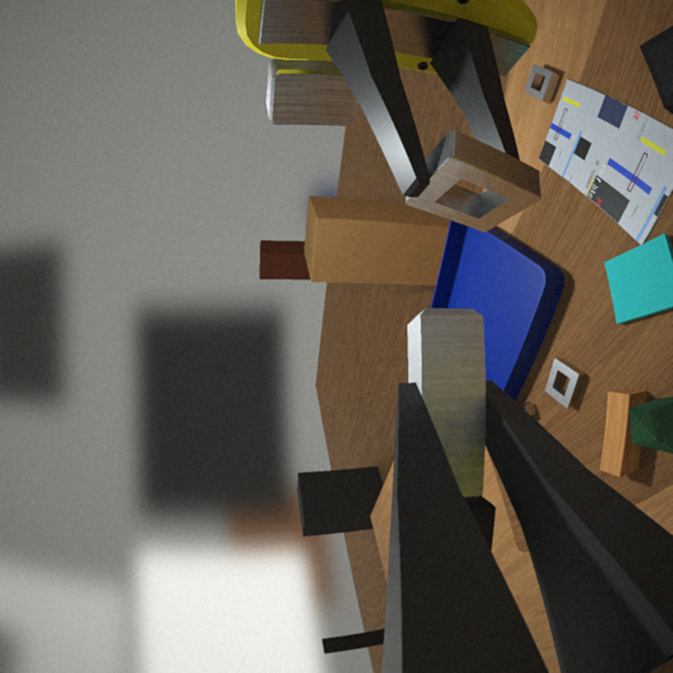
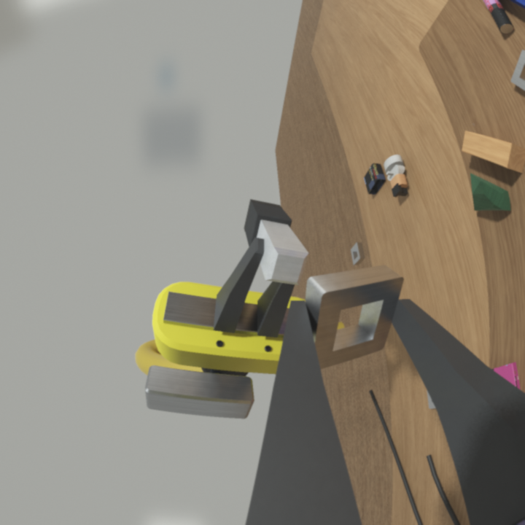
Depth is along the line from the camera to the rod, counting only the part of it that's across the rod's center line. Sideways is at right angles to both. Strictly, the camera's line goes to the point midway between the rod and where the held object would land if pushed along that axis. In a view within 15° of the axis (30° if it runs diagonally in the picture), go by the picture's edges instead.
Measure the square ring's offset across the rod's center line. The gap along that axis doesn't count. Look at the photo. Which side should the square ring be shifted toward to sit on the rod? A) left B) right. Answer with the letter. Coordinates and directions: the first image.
A

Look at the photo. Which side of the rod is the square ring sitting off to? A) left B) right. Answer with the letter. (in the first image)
B

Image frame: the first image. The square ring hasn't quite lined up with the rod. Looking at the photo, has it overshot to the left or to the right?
It has overshot to the right.

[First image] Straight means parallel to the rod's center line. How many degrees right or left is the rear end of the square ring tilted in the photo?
10° right.

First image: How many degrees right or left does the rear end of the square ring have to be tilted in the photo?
10° left.

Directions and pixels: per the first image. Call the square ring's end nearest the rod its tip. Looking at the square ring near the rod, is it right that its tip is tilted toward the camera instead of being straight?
Yes

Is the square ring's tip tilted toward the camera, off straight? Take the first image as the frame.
Yes.

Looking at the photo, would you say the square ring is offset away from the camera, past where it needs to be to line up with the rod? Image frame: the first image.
Yes
